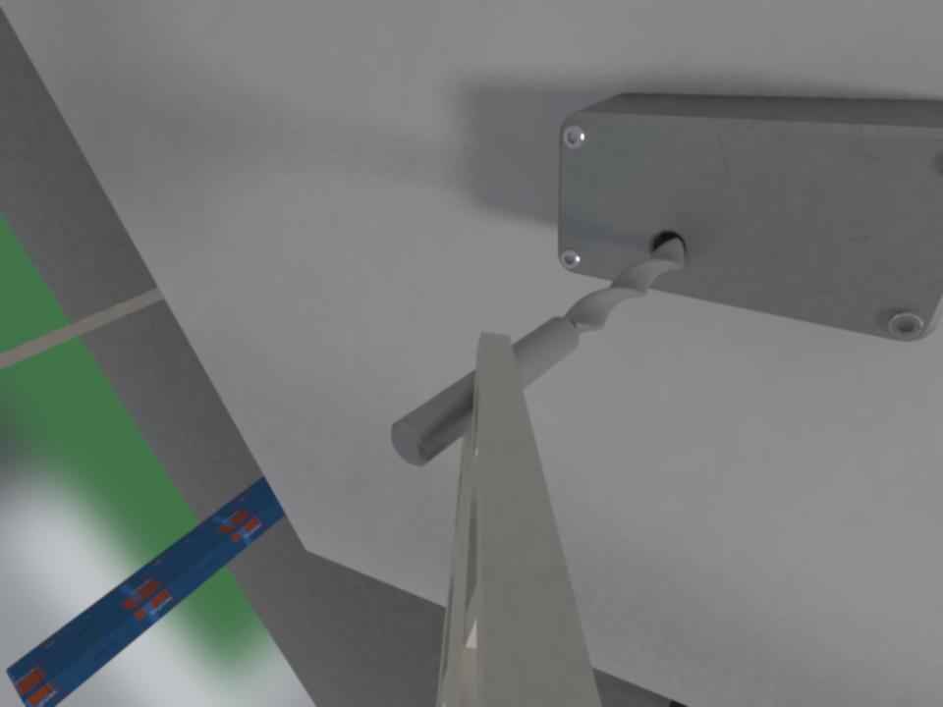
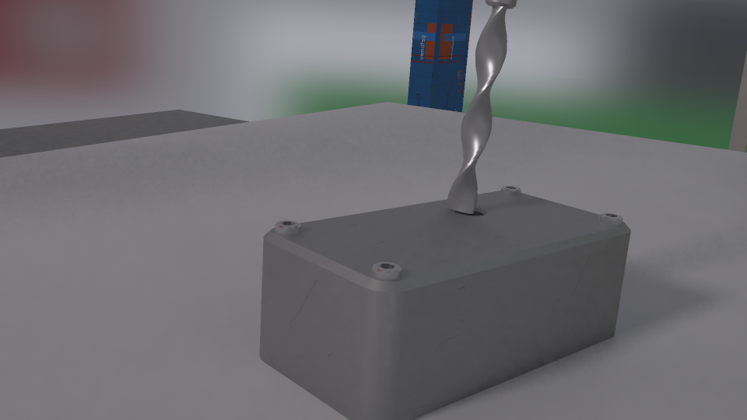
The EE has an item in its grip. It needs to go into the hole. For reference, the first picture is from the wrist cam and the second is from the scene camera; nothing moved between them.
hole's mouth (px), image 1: (666, 247)
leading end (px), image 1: (677, 252)
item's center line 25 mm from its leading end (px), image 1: (630, 285)
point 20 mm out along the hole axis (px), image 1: (637, 277)
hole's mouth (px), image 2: (469, 210)
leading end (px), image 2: (460, 210)
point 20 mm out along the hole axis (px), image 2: (477, 136)
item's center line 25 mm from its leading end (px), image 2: (478, 115)
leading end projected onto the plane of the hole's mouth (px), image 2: (460, 211)
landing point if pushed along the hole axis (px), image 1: (678, 251)
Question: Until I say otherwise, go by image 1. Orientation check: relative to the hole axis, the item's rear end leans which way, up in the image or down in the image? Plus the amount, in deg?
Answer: 2° up
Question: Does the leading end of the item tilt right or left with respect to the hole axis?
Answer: right
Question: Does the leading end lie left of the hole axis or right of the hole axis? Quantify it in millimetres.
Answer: 3.0 mm right
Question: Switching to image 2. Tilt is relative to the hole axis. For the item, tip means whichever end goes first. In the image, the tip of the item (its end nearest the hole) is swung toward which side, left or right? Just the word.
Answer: left
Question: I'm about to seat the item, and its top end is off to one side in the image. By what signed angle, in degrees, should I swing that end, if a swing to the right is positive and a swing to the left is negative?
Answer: -5°
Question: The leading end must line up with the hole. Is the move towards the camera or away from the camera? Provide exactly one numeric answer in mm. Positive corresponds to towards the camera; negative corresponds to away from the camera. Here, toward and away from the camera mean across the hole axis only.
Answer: -1.8
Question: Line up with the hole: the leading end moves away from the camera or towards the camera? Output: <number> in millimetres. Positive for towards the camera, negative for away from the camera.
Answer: -1.8
